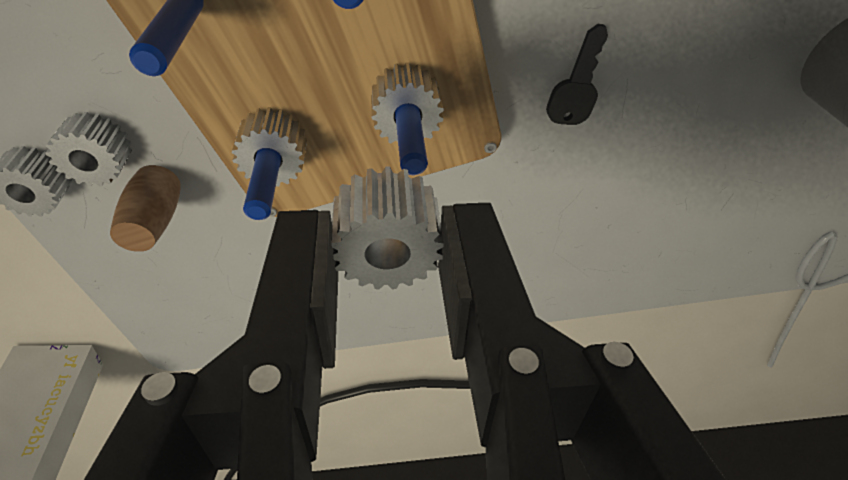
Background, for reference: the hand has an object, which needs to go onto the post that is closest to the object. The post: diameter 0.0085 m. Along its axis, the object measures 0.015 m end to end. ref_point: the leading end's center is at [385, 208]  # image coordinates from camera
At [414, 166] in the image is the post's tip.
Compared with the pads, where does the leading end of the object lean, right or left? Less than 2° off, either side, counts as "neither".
neither
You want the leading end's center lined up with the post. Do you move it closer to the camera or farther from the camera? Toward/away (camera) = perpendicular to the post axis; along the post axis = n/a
Farther
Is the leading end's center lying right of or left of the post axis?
Left
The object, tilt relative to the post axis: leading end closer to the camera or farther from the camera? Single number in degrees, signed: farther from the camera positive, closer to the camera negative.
-2
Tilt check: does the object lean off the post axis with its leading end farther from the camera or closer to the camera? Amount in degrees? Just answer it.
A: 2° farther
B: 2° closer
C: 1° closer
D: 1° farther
B
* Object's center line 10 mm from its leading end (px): [387, 238]
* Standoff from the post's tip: 3.28 cm
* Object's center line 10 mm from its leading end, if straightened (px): [387, 237]
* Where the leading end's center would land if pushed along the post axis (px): [381, 132]
